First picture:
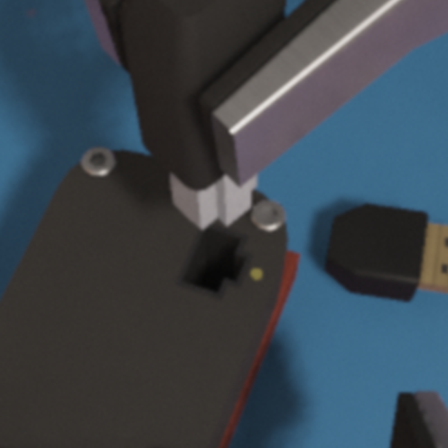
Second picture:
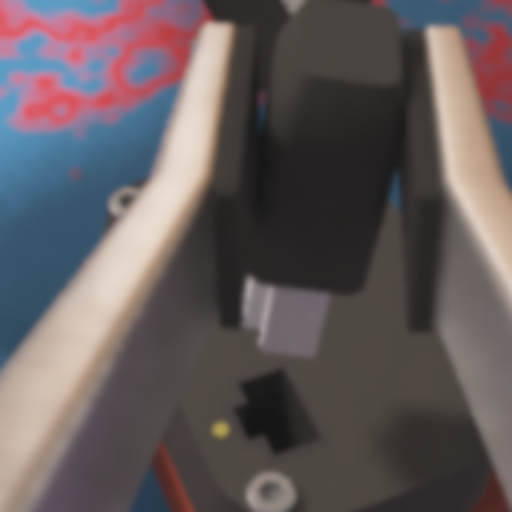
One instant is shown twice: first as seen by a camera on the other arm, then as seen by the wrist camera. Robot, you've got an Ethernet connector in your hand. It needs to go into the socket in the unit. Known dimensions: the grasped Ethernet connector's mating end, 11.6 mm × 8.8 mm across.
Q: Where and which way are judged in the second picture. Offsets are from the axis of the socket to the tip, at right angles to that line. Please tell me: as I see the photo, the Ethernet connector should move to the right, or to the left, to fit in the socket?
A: To the right

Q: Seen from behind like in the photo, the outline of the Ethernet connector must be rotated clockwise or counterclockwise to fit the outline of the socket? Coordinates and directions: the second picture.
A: counterclockwise

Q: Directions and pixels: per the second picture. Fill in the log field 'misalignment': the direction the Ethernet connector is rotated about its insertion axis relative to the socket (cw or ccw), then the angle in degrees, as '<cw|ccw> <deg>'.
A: cw 28

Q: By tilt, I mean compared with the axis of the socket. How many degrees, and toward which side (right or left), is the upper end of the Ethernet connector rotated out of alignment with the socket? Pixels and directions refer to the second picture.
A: 2° to the right

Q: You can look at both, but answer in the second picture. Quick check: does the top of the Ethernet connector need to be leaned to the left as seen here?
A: Yes.

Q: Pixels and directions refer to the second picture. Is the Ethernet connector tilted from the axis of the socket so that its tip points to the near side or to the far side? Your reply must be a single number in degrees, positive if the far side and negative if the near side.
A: -2
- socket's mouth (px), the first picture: (211, 260)
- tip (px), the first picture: (215, 195)
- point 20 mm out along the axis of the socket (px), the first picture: (213, 194)
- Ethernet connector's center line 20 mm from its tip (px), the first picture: (209, 111)
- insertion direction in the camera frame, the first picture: [0.05, 0.33, 0.94]
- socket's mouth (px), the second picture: (278, 410)
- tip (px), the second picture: (288, 317)
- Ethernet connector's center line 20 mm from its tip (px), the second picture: (313, 206)
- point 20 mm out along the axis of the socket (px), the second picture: (294, 322)
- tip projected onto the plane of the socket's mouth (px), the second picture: (273, 409)
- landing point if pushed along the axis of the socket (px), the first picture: (213, 263)
